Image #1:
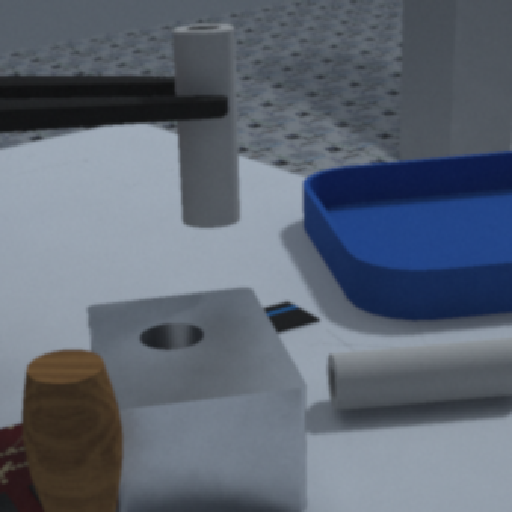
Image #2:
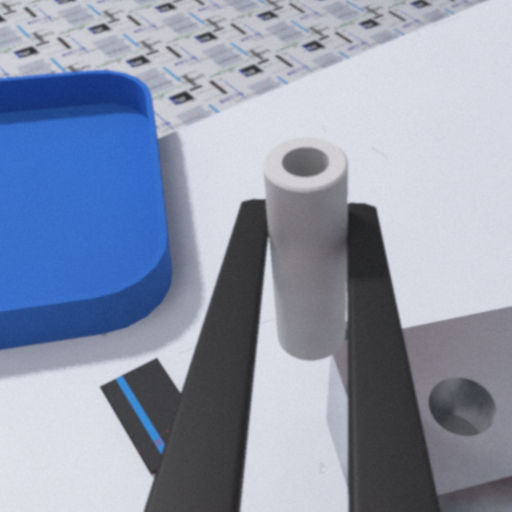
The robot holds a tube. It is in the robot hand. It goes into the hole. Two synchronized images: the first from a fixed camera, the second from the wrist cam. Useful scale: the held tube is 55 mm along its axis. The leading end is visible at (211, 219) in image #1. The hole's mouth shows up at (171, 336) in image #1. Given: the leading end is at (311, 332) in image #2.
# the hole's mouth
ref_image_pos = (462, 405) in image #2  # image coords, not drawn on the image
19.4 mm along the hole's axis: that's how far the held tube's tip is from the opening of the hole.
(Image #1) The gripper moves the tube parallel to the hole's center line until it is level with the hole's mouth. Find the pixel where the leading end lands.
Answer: (214, 280)
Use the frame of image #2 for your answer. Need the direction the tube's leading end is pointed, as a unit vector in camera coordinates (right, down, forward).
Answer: [0.00, 0.73, 0.68]
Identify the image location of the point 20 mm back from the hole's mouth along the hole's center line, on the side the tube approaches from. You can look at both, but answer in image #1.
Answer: (167, 267)
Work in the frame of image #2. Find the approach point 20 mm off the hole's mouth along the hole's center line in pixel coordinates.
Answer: (475, 360)
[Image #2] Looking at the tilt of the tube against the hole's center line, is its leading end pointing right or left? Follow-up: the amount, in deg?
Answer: 3° right
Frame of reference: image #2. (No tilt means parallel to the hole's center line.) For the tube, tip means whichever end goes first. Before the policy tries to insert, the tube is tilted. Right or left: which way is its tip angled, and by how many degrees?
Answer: Right, 3 degrees
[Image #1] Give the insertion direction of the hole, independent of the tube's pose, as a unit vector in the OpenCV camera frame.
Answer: [0.07, 0.90, 0.43]
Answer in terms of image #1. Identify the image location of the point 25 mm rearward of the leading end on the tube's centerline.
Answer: (207, 135)
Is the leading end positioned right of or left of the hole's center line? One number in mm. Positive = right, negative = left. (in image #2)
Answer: -41
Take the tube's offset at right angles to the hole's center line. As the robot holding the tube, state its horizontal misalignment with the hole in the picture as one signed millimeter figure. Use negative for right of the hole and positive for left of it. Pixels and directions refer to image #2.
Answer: +41 mm
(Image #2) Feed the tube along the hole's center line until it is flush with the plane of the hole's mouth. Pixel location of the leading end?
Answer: (309, 377)
